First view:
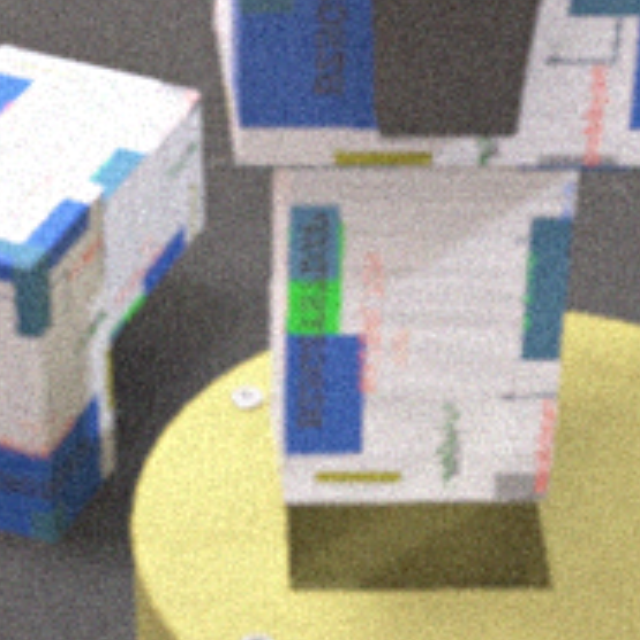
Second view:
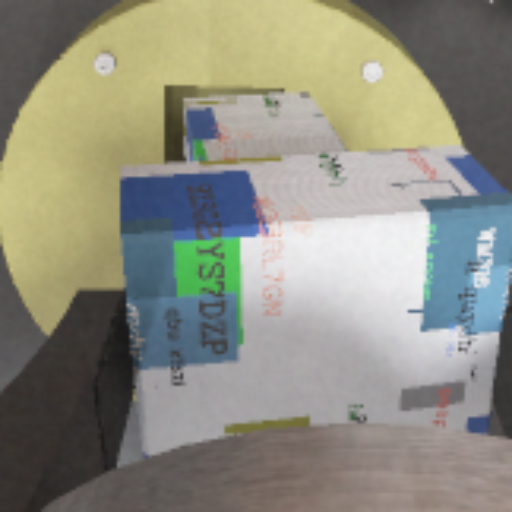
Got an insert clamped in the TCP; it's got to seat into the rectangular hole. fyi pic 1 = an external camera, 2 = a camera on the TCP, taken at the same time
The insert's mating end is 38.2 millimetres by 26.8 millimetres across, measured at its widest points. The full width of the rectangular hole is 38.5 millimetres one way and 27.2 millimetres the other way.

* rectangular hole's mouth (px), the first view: (415, 532)
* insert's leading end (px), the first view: (405, 462)
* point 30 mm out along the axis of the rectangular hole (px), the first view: (425, 365)
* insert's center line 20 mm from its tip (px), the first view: (412, 339)
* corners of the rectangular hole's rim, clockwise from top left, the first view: (282, 477), (534, 477), (553, 590), (288, 591)
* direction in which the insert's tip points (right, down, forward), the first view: [-0.05, 0.81, 0.58]
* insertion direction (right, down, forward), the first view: [-0.05, 0.72, 0.69]
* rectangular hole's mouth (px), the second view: (222, 166)
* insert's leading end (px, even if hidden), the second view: (246, 175)
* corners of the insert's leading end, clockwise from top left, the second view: (188, 101), (301, 95), (299, 243), (194, 251)
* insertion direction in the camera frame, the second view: [-0.06, -0.35, 0.93]
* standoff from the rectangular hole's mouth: 9 mm
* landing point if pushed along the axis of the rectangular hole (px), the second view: (246, 161)
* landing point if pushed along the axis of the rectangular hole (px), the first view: (402, 509)
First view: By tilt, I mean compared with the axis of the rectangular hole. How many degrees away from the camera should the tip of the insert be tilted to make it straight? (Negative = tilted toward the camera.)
8°
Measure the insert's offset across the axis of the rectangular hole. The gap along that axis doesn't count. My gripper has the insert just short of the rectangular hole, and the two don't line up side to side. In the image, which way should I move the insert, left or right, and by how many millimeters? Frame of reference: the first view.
Right, 2 mm
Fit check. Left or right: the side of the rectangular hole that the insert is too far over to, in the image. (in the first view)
Left
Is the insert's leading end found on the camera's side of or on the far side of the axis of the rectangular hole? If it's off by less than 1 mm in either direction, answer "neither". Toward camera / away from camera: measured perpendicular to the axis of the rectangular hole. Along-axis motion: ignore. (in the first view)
far side
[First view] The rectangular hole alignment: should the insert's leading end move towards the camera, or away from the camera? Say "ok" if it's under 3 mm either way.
towards
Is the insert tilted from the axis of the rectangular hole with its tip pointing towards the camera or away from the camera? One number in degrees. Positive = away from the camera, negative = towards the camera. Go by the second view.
0
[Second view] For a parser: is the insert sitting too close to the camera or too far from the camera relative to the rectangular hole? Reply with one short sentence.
It is too close to the camera.
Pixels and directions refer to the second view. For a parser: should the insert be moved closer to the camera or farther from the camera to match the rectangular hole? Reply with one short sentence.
It should be moved farther from the camera.
